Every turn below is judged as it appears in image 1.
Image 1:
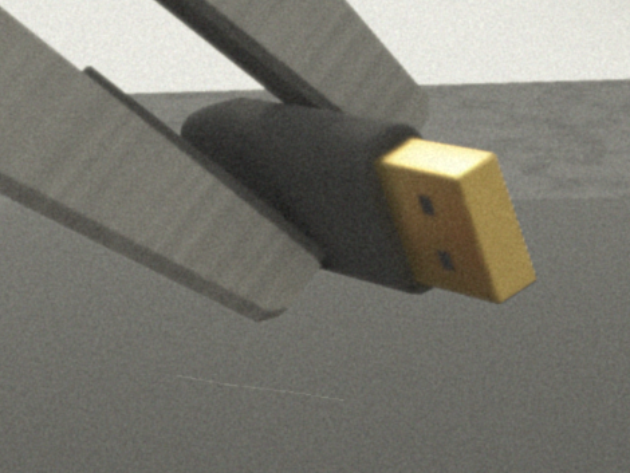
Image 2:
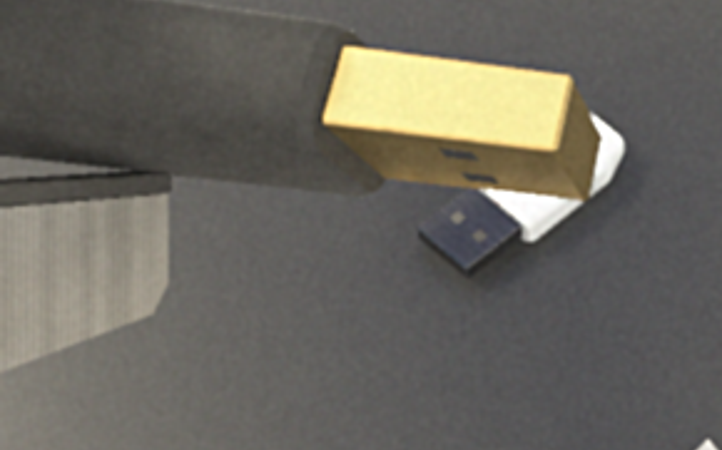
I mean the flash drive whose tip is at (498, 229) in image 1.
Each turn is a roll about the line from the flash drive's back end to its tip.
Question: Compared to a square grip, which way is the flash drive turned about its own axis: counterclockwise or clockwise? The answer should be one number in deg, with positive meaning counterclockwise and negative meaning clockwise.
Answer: -19
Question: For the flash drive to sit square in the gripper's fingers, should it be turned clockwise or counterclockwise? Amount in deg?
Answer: 19° counterclockwise
